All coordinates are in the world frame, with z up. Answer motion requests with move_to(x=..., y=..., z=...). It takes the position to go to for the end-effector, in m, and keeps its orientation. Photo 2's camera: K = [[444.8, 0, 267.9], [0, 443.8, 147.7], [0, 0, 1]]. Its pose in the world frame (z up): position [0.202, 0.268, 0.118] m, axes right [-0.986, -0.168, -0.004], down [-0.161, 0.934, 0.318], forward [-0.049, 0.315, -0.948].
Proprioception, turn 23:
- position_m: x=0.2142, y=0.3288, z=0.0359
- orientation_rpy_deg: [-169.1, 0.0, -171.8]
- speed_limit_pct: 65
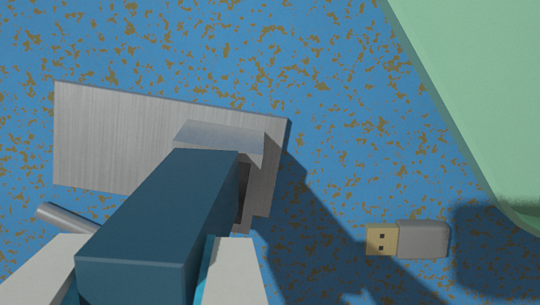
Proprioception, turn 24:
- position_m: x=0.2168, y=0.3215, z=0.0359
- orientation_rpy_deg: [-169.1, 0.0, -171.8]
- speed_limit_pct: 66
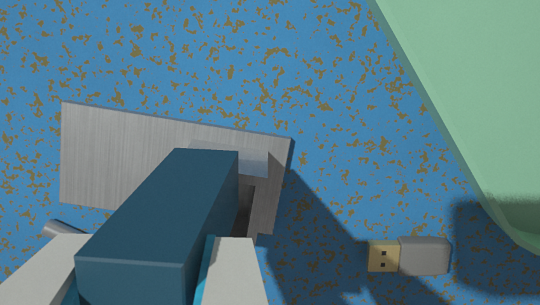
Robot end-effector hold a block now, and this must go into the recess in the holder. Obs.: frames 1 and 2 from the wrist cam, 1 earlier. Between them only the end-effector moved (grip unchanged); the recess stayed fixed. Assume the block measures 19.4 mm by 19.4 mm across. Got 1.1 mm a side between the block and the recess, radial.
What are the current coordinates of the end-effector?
x=0.2168, y=0.3215, z=0.0359
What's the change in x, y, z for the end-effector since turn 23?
x=0.0026, y=-0.0073, z=0.0000
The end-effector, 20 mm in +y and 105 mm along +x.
move_to(x=0.3218, y=0.3415, z=0.0359)
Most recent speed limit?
66%
